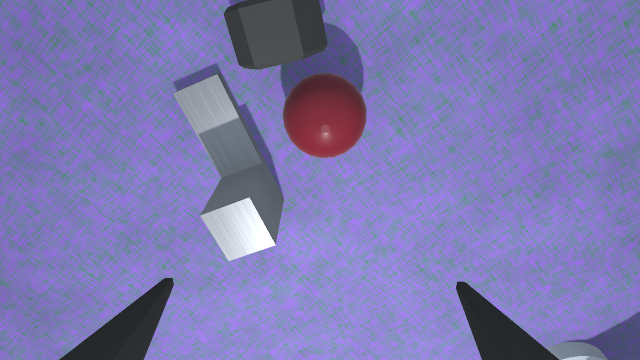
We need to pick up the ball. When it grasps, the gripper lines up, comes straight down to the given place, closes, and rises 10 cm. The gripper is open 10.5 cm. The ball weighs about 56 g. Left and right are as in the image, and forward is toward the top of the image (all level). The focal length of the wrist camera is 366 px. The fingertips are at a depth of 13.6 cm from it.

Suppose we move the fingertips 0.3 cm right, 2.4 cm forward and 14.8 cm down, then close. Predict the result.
It's held firmly, and lifts cleanly.

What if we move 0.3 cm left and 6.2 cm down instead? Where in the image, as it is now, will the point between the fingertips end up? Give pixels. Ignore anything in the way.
(311, 202)

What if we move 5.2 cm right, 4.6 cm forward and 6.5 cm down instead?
(425, 114)
